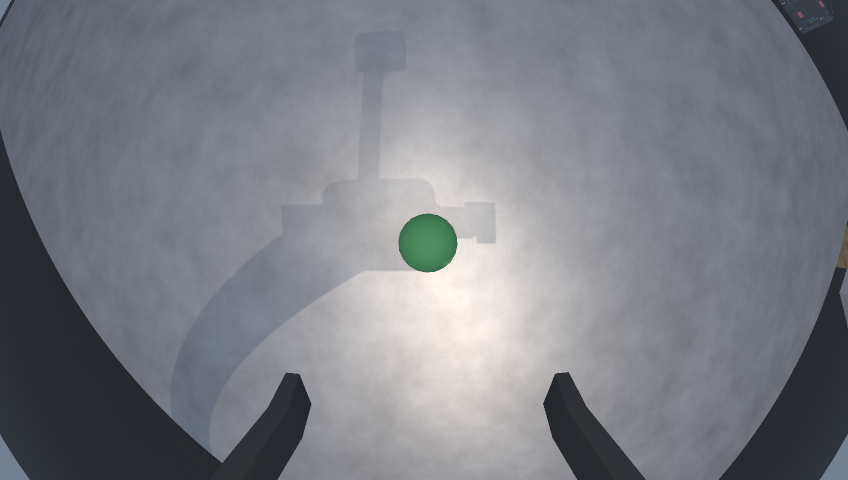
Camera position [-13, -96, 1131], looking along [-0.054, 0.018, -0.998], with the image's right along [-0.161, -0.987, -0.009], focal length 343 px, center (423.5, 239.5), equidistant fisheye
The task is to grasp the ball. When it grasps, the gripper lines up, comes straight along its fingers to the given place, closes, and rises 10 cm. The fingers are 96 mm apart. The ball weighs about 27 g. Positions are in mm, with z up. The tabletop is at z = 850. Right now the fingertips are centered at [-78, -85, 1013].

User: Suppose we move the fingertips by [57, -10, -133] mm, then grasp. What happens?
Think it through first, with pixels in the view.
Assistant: Open fingertips: [363, 232] and [493, 231]
Their height above the table: 30 mm
Way in: clear.
The fingers overlap it by 19 mm from their tips.
Width at the pads: 42 mm
Once gripped, the pads press on it about 10° from head-on.
Weight: about 27 g
Center of mass: [427, 243]
The pads can hold that.
Answer: It's held firmly, and lifts cleanly.

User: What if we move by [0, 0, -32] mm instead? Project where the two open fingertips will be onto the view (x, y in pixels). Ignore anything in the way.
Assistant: [326, 360] and [527, 359]

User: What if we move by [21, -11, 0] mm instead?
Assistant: [319, 338] and [573, 335]
